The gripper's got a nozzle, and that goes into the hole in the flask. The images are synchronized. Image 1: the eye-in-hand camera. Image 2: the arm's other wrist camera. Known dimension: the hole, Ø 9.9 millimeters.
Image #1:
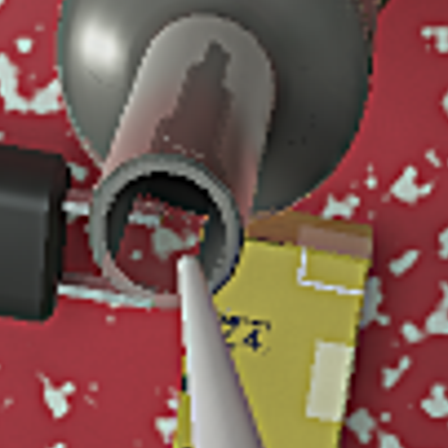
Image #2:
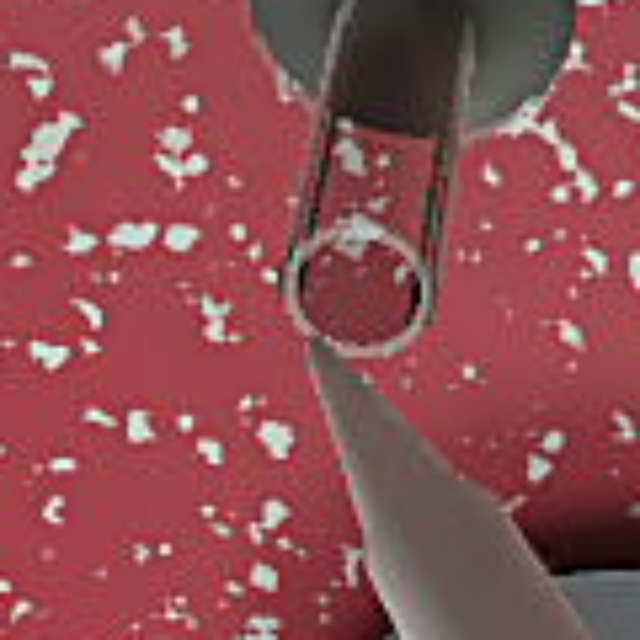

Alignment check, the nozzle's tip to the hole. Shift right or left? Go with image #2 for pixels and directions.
Right
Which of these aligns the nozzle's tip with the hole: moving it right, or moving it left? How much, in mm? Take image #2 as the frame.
Right, 2.5 mm
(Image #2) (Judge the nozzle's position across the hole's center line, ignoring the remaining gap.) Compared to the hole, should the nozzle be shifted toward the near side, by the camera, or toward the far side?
Toward the far side, 2.3 mm.
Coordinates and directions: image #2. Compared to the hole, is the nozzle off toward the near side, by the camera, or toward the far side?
Toward the near side, 2.3 mm.
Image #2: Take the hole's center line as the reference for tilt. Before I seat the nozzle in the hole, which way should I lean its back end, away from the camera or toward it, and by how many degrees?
Away from the camera, by 17 degrees.
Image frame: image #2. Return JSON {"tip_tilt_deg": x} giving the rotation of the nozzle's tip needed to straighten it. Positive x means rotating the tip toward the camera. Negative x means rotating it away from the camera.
{"tip_tilt_deg": 17}
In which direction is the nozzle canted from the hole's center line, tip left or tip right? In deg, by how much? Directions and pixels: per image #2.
Left, 13 deg
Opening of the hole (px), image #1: [165, 233]
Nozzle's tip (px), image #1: [189, 265]
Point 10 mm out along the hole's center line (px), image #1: [153, 273]
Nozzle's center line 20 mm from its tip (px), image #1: [225, 433]
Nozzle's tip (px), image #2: [314, 344]
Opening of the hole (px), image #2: [358, 291]
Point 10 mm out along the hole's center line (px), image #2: [345, 358]
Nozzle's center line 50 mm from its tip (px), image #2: [458, 579]
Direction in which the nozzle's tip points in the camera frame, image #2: [-0.29, -0.38, 0.88]
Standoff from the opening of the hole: 12.7 mm
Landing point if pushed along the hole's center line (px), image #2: [331, 259]
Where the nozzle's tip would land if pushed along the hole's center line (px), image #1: [201, 214]
